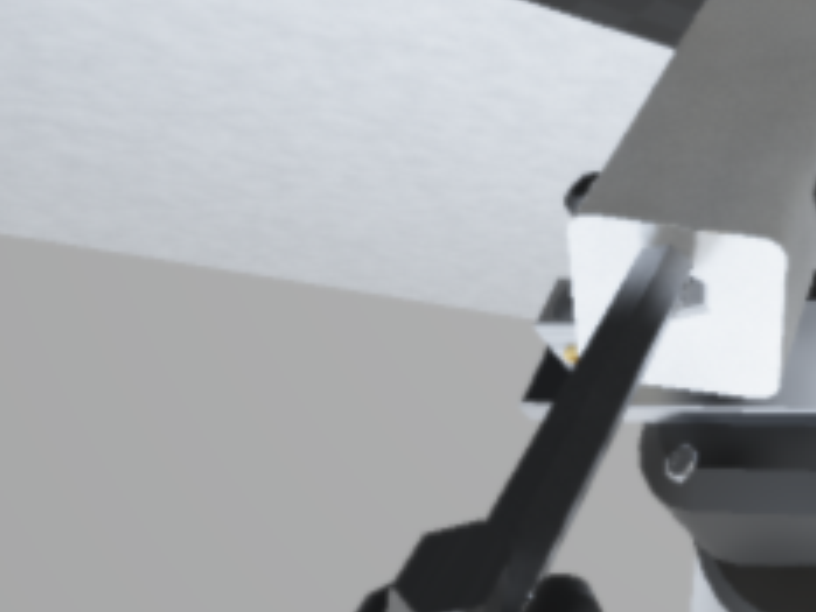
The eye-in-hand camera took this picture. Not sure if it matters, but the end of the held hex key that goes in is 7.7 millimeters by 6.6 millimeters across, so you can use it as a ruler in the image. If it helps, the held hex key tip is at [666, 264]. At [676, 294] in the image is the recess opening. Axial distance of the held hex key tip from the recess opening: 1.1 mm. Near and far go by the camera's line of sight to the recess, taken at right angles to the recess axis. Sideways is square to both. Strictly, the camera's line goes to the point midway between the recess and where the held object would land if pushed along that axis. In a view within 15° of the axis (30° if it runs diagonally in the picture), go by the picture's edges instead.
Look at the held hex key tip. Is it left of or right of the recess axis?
left

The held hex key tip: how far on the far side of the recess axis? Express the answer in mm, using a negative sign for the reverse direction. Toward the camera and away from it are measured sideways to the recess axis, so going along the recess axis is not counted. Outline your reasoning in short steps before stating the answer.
Tip at [666, 264], recess at [676, 294]
Gap along the axis ≈ 1.1 mm
Pushed straight in, it lands at [669, 257]
Its miss has a component of 33.2 px towards the camera
Scale that way ≈ 5.37 px/mm
Offset = 33.2 / 5.37 = 6.2 mm
So: -6.2

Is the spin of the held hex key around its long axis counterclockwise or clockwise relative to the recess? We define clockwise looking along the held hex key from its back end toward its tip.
clockwise

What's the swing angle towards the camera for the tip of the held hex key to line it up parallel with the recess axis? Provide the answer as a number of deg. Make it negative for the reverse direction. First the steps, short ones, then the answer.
If it were straight, the held hex key would be seen about 52° from end-on
It's seen about 47° from end-on
Its back end leans 52 - 47 = 5° towards the camera, so its tip points away from the camera
So: 5

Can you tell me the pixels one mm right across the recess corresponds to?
8.0

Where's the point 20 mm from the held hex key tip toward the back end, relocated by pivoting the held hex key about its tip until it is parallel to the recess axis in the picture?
[594, 414]

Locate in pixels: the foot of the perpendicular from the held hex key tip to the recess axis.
[672, 301]

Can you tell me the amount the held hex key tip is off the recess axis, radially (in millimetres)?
6.7 mm

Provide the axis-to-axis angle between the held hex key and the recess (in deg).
6°
